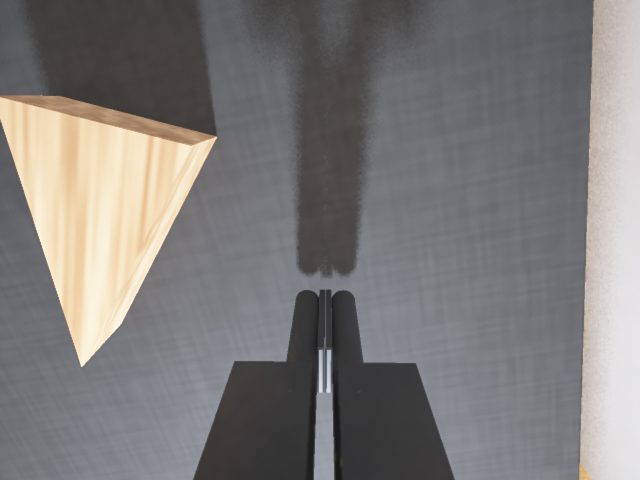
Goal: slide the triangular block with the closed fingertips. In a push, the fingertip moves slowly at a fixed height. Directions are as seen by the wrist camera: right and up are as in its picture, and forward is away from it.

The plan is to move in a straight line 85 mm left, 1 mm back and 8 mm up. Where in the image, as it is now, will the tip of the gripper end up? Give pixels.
(91, 286)

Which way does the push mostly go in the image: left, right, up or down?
left

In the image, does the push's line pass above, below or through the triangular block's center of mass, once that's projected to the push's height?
Below it

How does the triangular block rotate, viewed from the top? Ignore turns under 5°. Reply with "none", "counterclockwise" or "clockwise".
clockwise

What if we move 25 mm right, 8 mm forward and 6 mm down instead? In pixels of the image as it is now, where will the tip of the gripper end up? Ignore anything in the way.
(390, 319)
